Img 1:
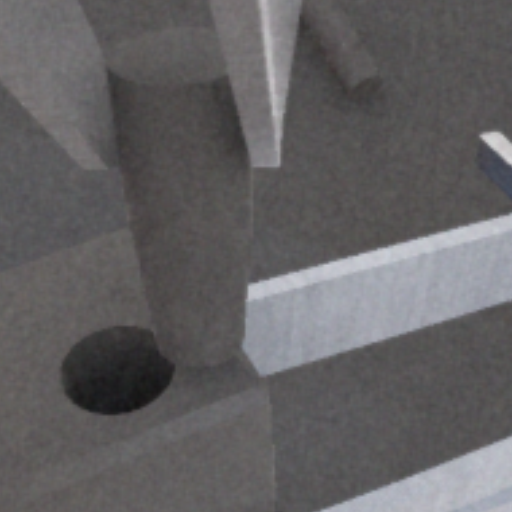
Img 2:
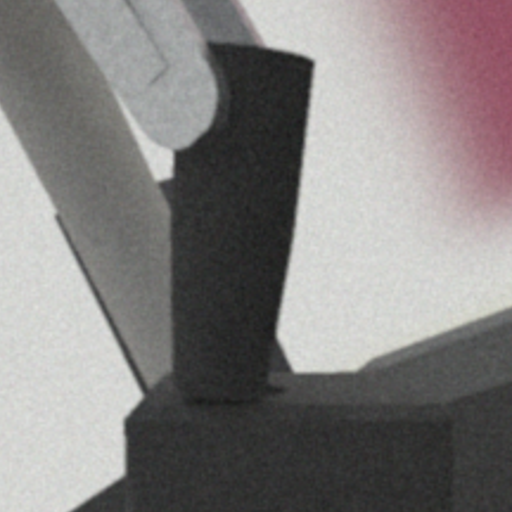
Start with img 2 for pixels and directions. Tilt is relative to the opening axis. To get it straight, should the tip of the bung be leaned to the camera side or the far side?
Lean it 4.3° to the camera side.
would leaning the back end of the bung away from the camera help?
yes
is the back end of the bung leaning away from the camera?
no
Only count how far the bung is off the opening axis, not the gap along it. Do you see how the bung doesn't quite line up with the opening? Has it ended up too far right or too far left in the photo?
It's ended up too far left.
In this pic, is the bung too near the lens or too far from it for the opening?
Too near
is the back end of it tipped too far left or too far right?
right
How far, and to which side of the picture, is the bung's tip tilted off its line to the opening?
5.3° to the left
